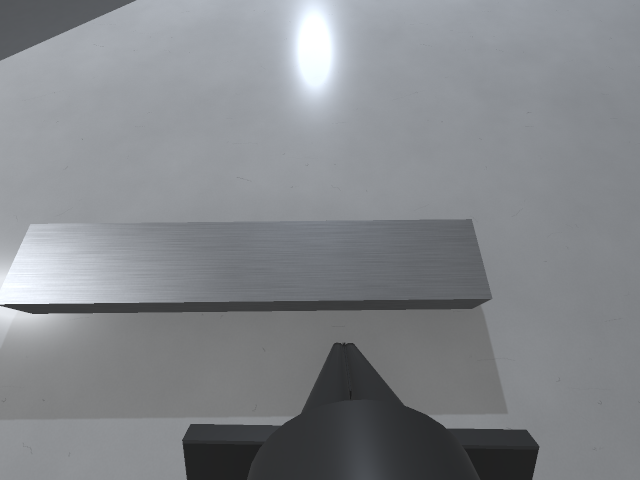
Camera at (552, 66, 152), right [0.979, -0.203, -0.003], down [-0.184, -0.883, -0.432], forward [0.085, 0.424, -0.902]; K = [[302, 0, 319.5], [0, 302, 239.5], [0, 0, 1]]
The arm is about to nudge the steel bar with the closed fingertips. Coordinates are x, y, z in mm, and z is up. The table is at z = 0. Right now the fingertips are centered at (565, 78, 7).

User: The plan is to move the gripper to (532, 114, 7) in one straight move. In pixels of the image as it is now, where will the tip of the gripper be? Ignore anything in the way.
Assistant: (262, 286)

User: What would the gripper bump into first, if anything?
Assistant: The steel bar
